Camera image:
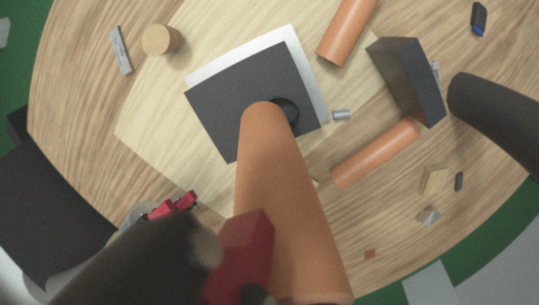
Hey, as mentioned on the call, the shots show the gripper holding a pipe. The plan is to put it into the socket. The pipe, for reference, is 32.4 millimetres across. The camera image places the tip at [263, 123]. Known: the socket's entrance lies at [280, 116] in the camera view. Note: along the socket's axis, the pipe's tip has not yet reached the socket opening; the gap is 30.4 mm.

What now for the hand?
Swing the pipe's rear end 7° left, pivoting on its tip. Shift the pipe 12.4 mm right and 4.4 mm away from the camera. Then push it straight in.
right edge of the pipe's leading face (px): [286, 124]
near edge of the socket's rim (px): [282, 97]
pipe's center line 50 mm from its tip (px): [269, 162]
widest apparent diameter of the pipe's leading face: 46 px
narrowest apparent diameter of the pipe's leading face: 42 px
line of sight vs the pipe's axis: 23°
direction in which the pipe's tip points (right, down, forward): [-0.08, -0.51, 0.86]
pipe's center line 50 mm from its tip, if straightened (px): [256, 159]
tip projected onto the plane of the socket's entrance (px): [266, 110]
